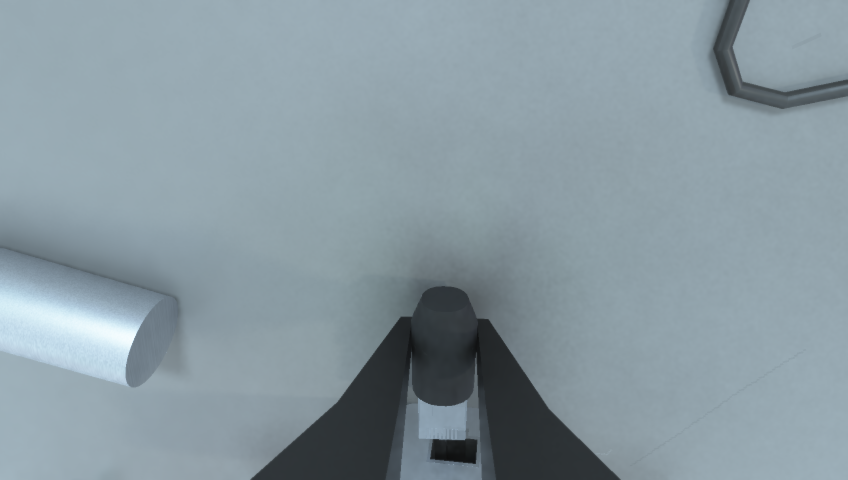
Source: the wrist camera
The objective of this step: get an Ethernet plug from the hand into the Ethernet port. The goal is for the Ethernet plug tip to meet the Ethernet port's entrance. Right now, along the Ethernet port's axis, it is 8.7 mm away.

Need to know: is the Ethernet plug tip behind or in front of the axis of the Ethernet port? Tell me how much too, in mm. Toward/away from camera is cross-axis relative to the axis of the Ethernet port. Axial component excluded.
behind, 0.4 mm

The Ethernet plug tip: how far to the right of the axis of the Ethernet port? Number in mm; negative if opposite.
-2.9

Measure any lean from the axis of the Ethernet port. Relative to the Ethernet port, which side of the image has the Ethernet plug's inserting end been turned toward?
Left

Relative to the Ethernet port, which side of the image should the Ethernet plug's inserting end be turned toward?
Right

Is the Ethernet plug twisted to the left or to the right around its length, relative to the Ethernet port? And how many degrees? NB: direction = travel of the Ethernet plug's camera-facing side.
right, 5.6°

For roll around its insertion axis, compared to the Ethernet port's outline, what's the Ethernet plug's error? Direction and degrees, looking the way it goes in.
Counterclockwise 5.6°

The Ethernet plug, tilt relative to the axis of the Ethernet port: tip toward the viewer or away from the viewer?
toward

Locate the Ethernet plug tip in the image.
[442, 429]

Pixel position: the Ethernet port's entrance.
[454, 449]

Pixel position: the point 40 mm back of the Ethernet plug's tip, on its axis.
[444, 299]

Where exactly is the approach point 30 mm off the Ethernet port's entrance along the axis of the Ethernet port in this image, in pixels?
[451, 377]

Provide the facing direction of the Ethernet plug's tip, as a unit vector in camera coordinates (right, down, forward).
[0.00, 0.88, 0.47]

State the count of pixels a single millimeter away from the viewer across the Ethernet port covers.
3.5

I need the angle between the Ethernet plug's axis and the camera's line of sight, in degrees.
41.4°

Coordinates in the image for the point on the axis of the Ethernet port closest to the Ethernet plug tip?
[453, 430]

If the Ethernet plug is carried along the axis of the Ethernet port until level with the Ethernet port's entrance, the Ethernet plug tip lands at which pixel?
[443, 448]

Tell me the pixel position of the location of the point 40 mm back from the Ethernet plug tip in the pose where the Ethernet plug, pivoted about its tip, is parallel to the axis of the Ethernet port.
[435, 318]

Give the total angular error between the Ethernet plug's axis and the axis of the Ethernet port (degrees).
9.5°
